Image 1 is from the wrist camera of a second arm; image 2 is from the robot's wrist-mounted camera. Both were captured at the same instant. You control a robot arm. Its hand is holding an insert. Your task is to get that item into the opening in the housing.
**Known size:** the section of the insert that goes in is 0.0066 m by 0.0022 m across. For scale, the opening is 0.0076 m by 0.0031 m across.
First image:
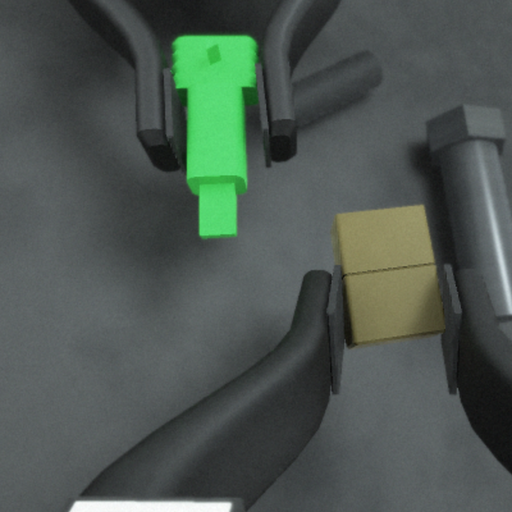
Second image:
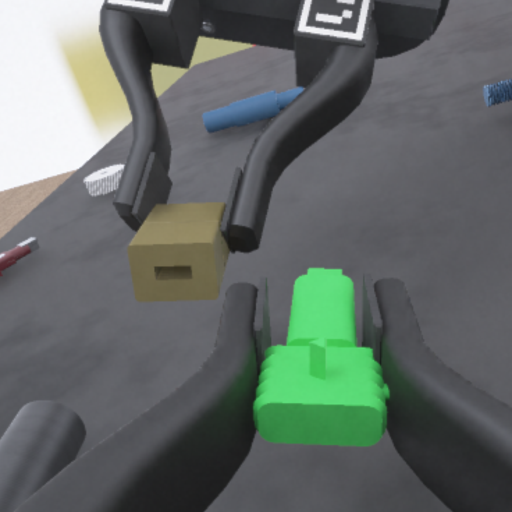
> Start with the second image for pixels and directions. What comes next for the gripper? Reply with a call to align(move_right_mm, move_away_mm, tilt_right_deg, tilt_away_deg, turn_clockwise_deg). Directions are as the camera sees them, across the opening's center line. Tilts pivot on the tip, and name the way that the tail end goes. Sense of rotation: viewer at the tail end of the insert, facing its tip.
align(-30.1, 5.7, 3, -2, -1)
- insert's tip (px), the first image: (218, 236)
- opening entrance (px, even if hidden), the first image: (375, 219)
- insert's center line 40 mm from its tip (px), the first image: (216, 57)
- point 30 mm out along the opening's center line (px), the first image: (353, 87)
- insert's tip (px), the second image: (324, 273)
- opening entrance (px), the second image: (173, 273)
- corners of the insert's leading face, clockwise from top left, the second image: (308, 268), (341, 268), (341, 278), (308, 278)
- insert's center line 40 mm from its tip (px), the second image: (319, 410)
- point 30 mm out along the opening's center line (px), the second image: (135, 361)
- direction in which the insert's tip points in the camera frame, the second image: [0.08, -0.40, 0.91]
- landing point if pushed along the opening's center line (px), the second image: (324, 272)
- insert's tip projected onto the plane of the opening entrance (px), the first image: (218, 238)
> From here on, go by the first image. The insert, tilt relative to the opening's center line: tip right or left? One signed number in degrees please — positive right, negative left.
-3
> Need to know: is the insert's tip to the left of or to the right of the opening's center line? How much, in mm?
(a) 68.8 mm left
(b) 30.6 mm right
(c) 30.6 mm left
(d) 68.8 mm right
c
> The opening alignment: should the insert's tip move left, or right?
right
